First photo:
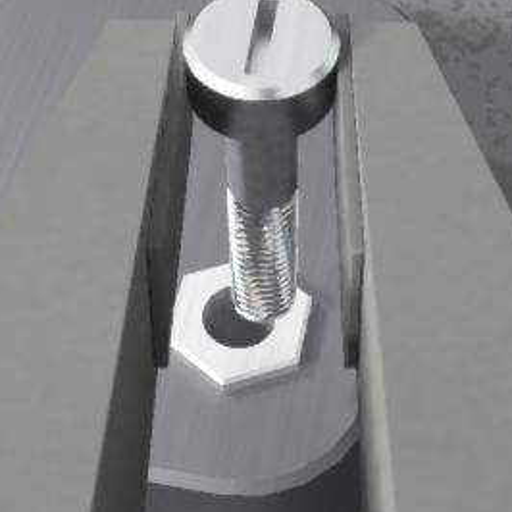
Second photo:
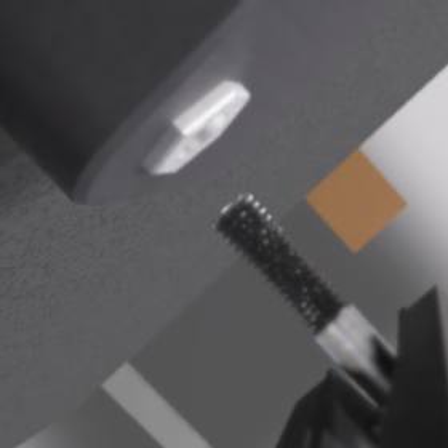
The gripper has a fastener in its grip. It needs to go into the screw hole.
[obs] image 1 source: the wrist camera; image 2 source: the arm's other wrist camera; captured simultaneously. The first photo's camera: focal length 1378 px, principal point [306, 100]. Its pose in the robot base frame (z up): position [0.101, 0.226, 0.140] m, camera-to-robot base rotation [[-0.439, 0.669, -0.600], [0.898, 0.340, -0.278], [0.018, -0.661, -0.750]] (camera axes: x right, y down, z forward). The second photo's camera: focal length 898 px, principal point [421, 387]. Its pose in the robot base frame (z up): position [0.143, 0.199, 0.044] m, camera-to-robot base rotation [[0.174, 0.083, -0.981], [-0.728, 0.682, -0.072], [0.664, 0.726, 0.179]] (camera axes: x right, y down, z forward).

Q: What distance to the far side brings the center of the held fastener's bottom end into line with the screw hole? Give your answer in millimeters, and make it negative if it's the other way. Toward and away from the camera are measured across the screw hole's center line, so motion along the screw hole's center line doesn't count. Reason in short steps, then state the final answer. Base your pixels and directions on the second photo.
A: The second photo: tip at [228, 208], screw hole at [203, 135]
The first photo: tip at [264, 296], screw hole at [239, 315]
Let g be the gap along the axis, d the offset away from the second photo's camera, and s the offset to the right in the second photo
s ≈ -3.4 mm
In the second photo it looks 7.4 mm out along the axis: 0.98 g + 0.17 d = 7.4
In the first photo it looks 1.6 mm out along the axis: 0.54 g + 0.76 d + 0.37 s = 1.6
Solving: g = 7.9 mm, d = -1.8 mm
=> 1.8
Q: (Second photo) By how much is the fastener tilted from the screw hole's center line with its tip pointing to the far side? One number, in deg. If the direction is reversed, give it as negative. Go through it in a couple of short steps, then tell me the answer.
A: Tip at [228, 208]
20 mm back along its center line: [350, 340]
If it were straight, that would be at [350, 340]
The difference has a component of 0.0 px to the near side
At about 0.77 px/mm, that's 0.0 / 0.77 = 0.0 mm
Its back end leans asin(0.0 / 20) = 0° that way
=> 0
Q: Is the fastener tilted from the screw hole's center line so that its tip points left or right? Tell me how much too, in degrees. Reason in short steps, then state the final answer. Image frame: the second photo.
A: Tip at [228, 208]
20 mm back along its center line: [350, 340]
If it were straight, that would be at [350, 340]
The difference has a component of 0.0 px left
At about 8.64 px/mm, that's 0.0 / 8.64 = 0.0 mm
Its back end leans asin(0.0 / 20) = 0° that way
=> 0°
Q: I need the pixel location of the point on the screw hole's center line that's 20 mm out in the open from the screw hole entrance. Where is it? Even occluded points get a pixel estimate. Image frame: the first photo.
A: [235, 189]
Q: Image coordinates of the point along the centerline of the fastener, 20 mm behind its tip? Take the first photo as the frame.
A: [262, 158]
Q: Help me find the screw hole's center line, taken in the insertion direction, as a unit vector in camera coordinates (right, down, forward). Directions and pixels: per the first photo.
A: [-0.02, 0.66, 0.75]
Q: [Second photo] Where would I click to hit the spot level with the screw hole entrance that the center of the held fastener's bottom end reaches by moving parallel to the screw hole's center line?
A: [178, 154]
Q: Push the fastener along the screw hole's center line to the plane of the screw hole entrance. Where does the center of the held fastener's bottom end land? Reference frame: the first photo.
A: [264, 342]
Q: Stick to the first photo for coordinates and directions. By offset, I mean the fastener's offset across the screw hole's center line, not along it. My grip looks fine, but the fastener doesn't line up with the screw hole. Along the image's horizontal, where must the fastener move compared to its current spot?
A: To the left of it.
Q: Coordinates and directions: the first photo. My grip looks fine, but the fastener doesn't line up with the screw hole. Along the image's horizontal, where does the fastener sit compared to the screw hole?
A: To the right of it.
